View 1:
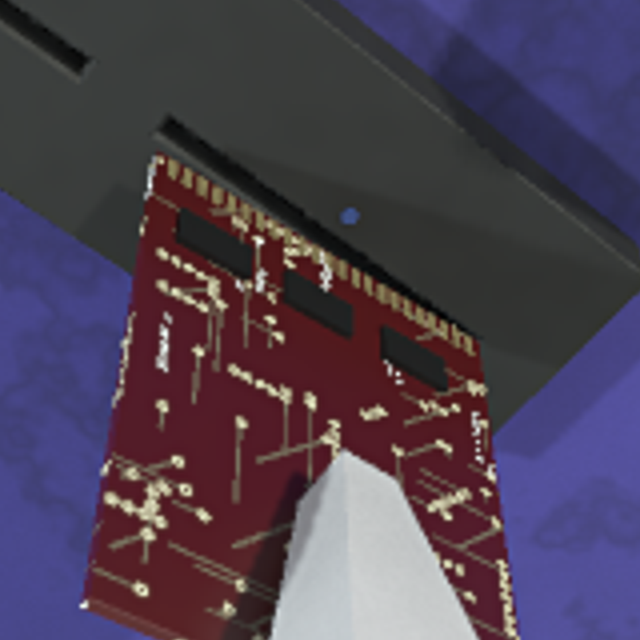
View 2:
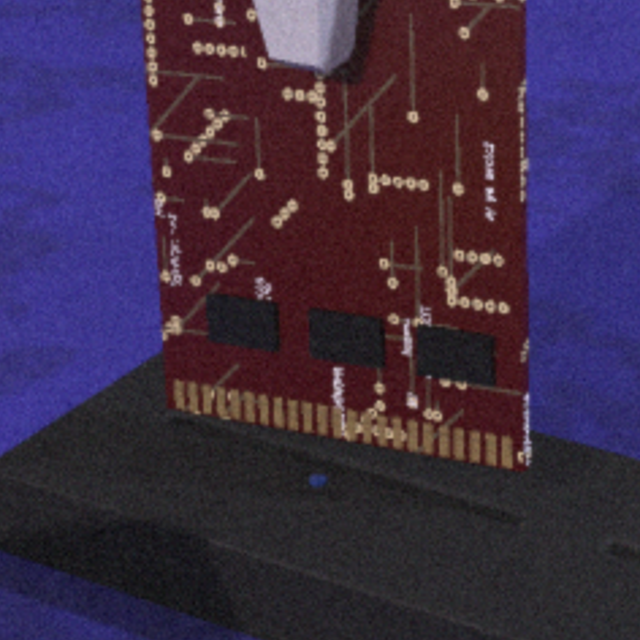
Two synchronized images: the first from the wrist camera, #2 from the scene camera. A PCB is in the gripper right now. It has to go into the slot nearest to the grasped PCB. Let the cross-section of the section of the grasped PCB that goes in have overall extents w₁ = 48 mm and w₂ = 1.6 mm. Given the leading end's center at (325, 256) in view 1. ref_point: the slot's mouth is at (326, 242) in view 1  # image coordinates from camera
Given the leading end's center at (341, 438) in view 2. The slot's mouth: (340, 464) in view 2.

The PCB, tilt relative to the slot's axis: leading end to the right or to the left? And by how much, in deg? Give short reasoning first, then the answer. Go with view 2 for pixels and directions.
Leading end at (341, 438)
30 mm back along its center line: (331, 186)
If it were straight, that would be at (333, 198)
The difference has a component of 1.4 px to the left
At about 9.01 px/mm, that's 1.4 / 9.01 = 0.2 mm
Its rear end leans asin(0.2 / 30) = 0° that way
=> 0°

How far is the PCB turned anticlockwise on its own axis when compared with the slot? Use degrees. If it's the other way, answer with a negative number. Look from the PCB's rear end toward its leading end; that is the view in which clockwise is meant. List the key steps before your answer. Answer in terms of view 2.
Across its leading end, its midline runs from (174, 407) to (522, 470)
Matched to the slot, that would run from (179, 405) to (518, 473)
So it's rolled about 3° anticlockwise
=> 3

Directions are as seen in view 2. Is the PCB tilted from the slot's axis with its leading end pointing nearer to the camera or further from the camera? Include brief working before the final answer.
If it were straight, the PCB would be seen about 61° from end-on
It's seen about 69° from end-on
Its rear end leans 69 - 61 = 8° further from the camera, so its leading end points nearer to the camera
=> Nearer

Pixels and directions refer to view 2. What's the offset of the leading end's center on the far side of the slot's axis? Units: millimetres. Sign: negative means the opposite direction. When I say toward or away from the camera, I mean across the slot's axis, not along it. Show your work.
View 2: leading end at (341, 438), slot at (340, 464)
View 1: leading end at (325, 256), slot at (326, 242)
Let g be the gap along the axis, d the offset away from view 2's camera, and s the offset to the right in view 2
s ≈ 0.2 mm
In view 2 it looks 3.1 mm out along the axis: 0.87 g + 0.49 d = 3.1
In view 1 it looks 1.6 mm out along the axis: 0.44 g + 0.89 d - 0.08 s = 1.6
Solving: g = 3.5 mm, d = 0.1 mm
=> 0.1
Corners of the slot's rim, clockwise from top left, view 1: (169, 118), (478, 340), (466, 353), (157, 134)
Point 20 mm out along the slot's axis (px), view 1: (328, 322)
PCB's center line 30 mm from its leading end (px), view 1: (326, 415)
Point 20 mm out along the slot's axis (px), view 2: (335, 309)
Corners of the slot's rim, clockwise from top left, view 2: (166, 419), (178, 411), (528, 513), (517, 523)
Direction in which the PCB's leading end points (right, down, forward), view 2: [0.03, 0.93, 0.36]
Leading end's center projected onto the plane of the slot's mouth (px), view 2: (342, 464)
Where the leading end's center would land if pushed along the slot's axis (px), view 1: (324, 243)

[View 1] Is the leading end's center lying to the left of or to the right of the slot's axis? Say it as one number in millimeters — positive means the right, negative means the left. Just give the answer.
-0.2
